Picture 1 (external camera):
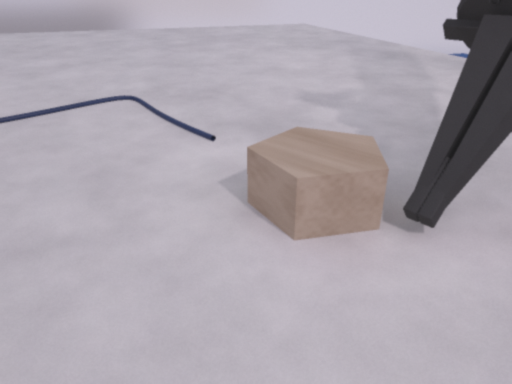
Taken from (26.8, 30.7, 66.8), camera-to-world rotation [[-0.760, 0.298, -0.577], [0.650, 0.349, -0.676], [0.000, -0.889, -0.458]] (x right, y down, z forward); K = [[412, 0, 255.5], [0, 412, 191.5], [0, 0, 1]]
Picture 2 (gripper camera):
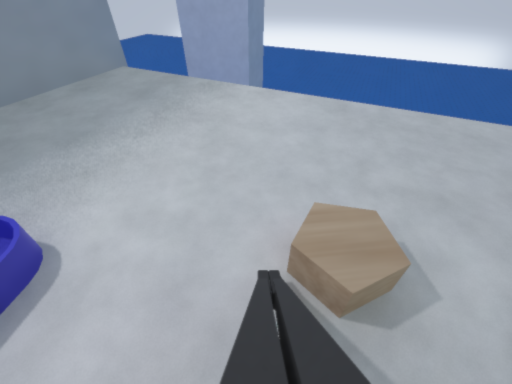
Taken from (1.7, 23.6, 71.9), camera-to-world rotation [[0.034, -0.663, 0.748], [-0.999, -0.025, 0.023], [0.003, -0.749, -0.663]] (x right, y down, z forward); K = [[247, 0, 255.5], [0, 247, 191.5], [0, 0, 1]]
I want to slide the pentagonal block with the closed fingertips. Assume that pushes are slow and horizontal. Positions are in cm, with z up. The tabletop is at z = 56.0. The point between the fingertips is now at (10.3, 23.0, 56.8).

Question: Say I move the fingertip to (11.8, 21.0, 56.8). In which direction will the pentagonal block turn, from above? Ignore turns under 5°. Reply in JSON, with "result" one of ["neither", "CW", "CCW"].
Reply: {"result": "CW"}
